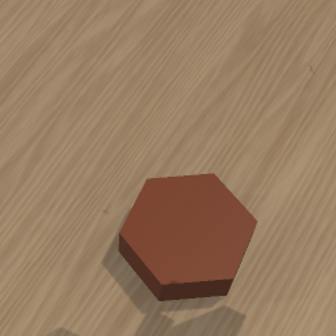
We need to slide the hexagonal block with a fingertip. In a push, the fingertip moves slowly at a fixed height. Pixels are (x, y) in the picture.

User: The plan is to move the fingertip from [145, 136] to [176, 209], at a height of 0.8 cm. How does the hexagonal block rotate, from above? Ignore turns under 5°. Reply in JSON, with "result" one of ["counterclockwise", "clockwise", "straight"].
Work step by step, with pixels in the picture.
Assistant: In the picture, it goes mostly down.
The center of mass is at [186, 236].
The push's line passes through the center of mass.
Pushing down, through the center of mass, slides it with almost no turn.
Answer: {"result": "straight"}
